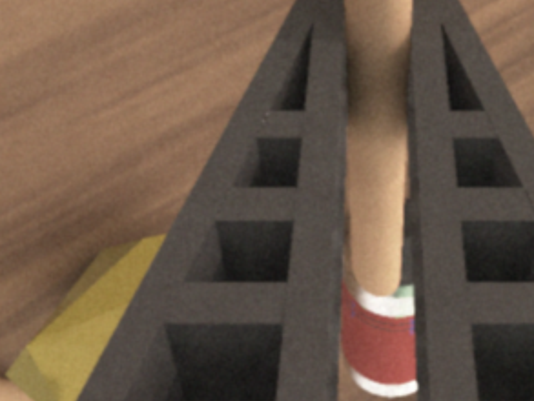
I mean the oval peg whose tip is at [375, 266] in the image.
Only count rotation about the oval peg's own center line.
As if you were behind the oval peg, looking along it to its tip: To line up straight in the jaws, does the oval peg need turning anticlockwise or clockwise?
Clockwise
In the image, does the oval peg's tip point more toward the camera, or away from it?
Away
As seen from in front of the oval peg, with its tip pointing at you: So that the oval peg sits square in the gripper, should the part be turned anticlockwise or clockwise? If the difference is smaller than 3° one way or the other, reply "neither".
Anticlockwise
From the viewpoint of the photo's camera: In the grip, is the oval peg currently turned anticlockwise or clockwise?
Anticlockwise
